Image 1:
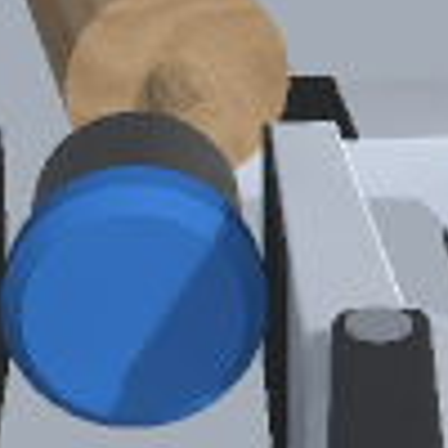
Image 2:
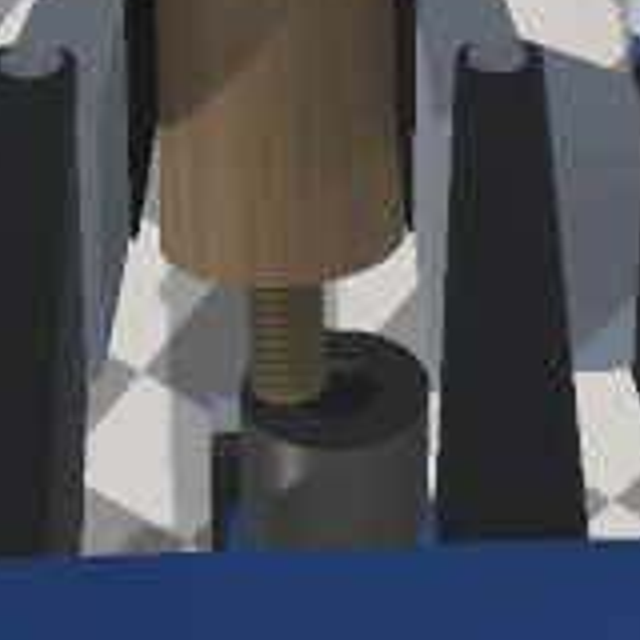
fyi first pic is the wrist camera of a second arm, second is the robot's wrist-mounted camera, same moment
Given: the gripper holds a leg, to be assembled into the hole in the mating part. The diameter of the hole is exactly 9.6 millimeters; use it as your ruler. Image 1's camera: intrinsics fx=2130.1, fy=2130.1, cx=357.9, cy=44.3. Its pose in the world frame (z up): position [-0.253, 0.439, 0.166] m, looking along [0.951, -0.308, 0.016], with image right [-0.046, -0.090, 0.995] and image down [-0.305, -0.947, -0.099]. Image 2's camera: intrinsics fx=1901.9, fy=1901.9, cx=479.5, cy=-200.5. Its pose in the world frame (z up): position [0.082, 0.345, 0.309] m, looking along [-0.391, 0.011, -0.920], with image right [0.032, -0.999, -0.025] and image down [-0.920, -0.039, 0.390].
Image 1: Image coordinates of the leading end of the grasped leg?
(210, 138)
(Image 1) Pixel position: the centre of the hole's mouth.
(137, 208)
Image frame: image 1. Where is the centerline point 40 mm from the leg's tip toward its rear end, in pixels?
(137, 16)
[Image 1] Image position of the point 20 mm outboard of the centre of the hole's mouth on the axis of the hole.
(139, 139)
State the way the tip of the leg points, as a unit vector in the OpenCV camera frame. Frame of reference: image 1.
[0.28, 0.32, -0.91]
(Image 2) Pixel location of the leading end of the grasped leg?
(288, 385)
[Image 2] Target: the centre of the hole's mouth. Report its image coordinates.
(336, 387)
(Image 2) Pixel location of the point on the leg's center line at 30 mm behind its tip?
(279, 105)
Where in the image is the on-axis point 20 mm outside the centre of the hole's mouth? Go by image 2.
(337, 228)
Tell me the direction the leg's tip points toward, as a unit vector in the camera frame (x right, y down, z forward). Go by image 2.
[0.01, 0.99, 0.17]
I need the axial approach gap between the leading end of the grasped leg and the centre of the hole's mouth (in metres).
0.0061 m
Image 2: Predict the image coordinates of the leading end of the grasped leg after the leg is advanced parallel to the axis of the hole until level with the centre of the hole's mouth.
(288, 434)
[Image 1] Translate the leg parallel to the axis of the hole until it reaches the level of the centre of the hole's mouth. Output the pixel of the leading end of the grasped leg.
(212, 160)
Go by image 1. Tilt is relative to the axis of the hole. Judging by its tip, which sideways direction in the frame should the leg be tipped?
Left
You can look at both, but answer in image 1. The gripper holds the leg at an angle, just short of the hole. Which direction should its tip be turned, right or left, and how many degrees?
Left, 11 degrees
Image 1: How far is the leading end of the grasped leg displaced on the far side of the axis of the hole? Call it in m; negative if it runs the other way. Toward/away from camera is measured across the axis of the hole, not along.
-0.0050
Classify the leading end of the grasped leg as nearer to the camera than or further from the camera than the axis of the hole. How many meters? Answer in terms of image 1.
nearer, 0.0050 m
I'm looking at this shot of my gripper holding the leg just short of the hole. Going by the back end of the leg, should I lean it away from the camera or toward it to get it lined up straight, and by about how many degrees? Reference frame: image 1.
Away from the camera, 2°
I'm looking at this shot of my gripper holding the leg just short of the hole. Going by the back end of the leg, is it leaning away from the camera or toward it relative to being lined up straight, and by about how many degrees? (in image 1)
Toward the camera, 2°
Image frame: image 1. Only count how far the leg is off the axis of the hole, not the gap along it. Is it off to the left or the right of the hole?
right
